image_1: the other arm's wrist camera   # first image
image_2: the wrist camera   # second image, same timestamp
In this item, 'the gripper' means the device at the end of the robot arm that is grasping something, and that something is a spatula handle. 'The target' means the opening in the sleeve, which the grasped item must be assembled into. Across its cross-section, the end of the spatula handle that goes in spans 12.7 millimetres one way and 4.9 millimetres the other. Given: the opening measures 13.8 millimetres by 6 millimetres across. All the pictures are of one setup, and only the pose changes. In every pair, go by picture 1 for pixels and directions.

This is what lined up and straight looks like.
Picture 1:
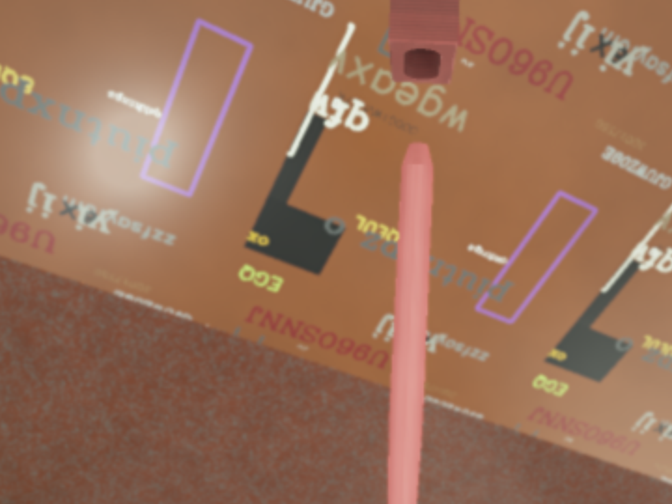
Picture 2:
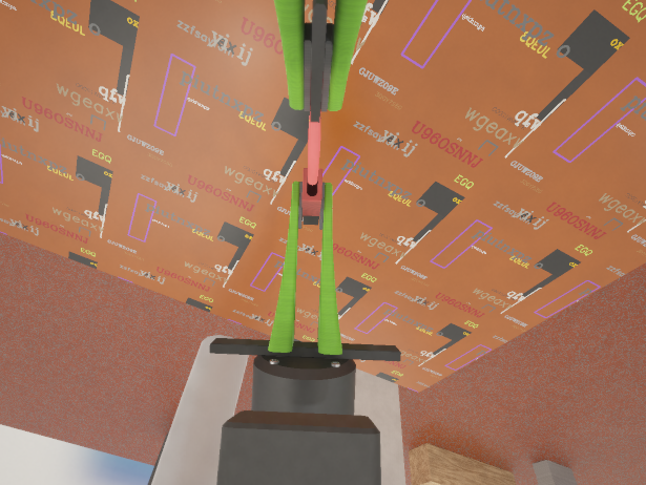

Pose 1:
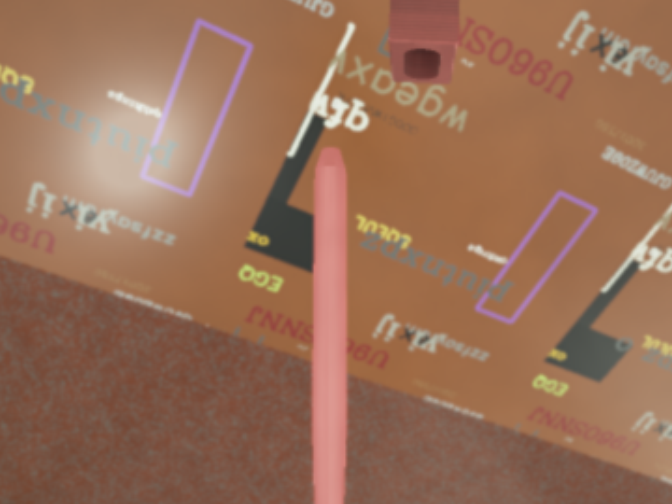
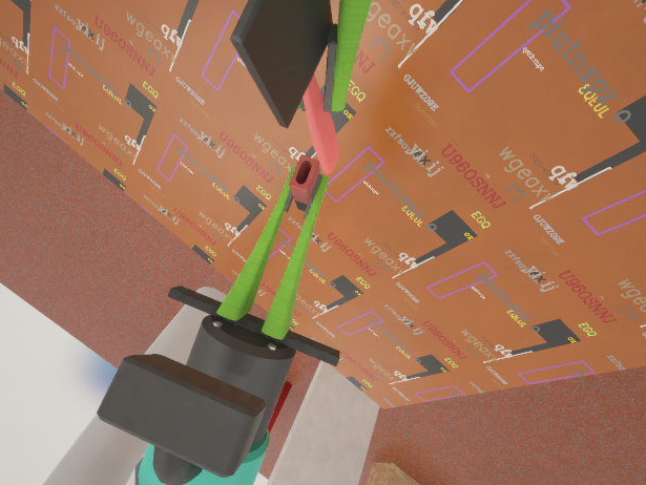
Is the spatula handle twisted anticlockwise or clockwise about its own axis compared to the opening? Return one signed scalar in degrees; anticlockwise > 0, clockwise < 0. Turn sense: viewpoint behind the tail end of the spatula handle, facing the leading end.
-4

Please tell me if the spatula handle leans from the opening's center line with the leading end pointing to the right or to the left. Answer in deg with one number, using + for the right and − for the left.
-4

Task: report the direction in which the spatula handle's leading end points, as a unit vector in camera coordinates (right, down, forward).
[-0.02, -0.98, 0.22]

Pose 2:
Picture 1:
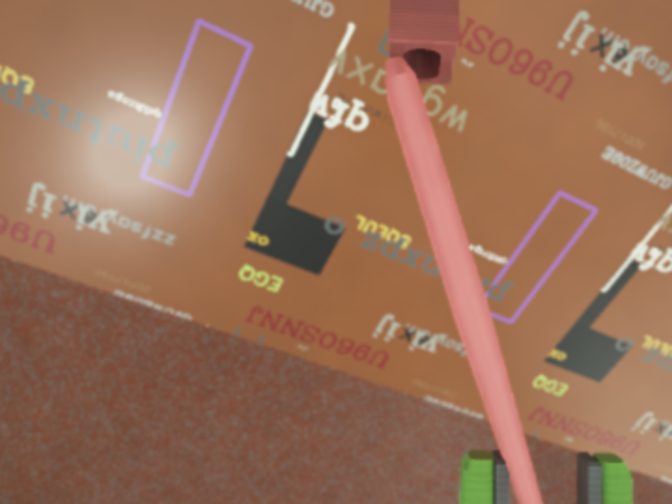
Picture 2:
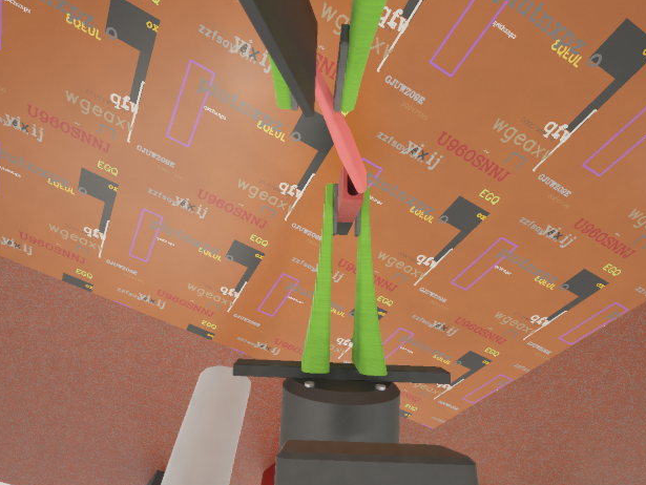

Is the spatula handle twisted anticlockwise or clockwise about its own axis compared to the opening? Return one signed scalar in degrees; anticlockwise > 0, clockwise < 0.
0

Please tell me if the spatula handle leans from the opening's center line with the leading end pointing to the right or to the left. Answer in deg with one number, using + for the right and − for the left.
-19

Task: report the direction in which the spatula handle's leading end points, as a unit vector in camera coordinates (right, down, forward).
[-0.29, -0.95, 0.15]

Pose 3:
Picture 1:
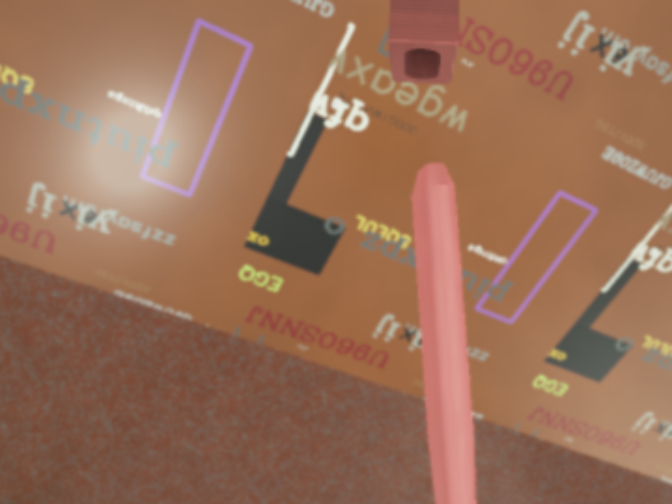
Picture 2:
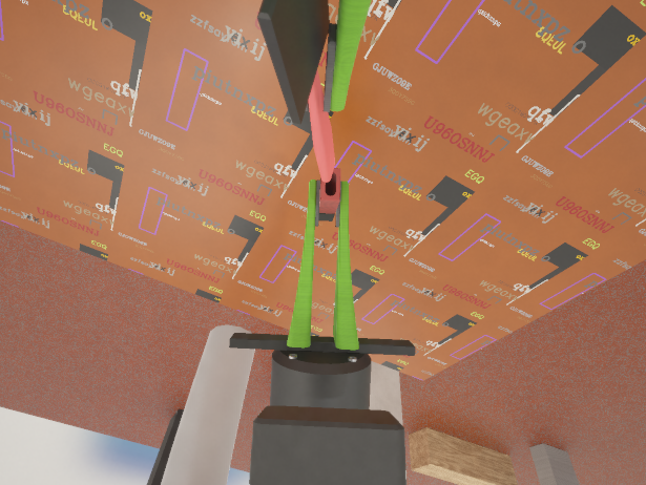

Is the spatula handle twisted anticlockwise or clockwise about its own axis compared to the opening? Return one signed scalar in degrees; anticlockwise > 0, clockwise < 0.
-13

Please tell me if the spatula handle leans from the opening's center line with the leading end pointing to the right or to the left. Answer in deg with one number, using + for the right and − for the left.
-6

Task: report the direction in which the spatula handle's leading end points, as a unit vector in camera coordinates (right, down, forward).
[-0.07, -0.99, 0.13]

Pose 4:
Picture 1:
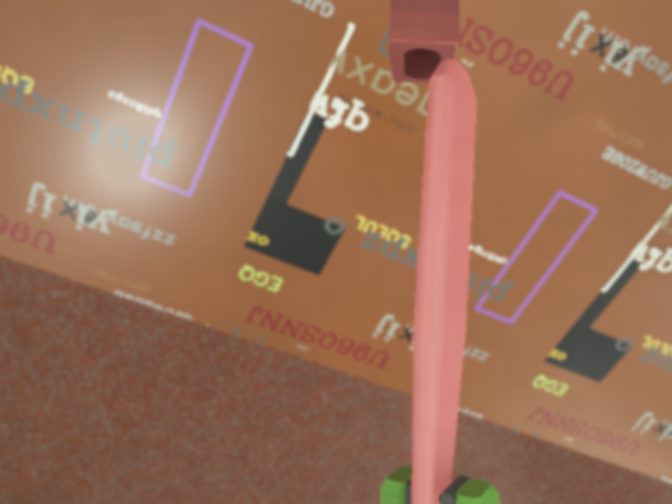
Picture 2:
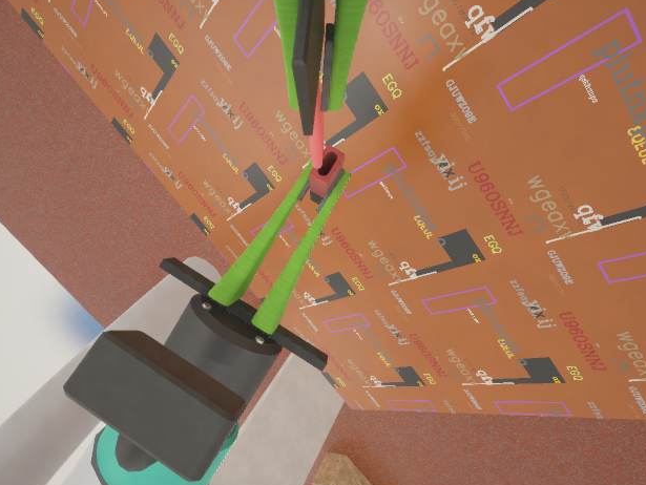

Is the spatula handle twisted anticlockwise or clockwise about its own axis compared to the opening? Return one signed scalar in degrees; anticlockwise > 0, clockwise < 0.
+25

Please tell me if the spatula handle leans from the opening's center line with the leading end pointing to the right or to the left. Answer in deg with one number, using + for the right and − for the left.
+1

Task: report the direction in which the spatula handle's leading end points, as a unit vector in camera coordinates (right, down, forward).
[0.06, -0.97, 0.21]
